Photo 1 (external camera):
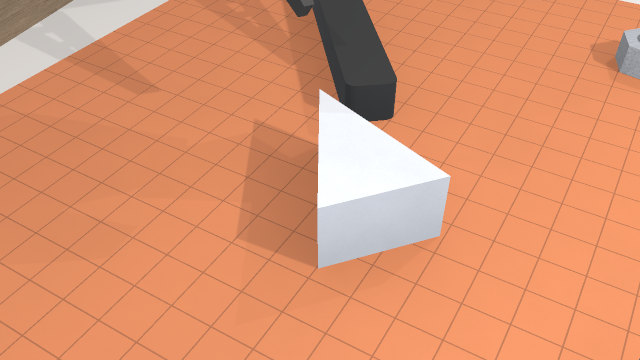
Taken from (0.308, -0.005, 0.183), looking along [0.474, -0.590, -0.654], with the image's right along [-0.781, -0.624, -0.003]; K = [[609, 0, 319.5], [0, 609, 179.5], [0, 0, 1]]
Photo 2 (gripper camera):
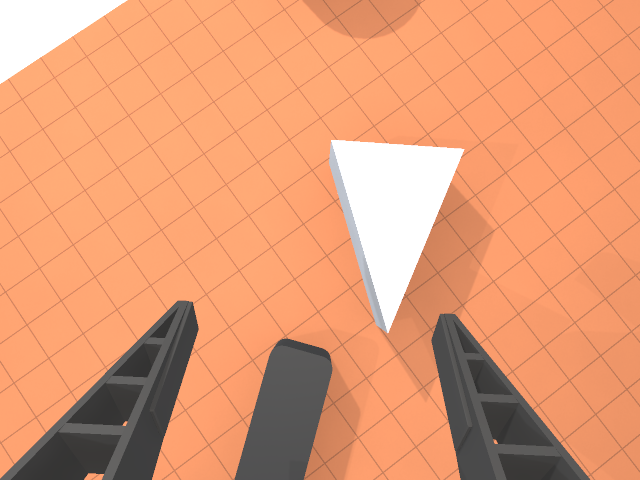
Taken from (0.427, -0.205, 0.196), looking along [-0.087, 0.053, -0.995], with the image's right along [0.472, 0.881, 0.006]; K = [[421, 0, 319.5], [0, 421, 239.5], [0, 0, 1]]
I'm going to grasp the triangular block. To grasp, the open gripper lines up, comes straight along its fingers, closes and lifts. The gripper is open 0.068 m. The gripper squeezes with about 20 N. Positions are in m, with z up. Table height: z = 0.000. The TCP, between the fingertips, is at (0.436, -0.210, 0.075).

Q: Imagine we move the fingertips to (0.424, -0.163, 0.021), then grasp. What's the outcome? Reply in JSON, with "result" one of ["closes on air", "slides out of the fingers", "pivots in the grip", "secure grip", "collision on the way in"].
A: {"result": "secure grip"}

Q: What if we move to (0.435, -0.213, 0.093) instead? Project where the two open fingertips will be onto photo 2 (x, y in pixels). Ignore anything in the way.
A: (162, 324) and (443, 338)

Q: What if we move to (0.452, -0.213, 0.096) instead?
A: (189, 388) and (483, 402)

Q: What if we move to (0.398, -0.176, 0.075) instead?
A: (243, 146) and (472, 157)
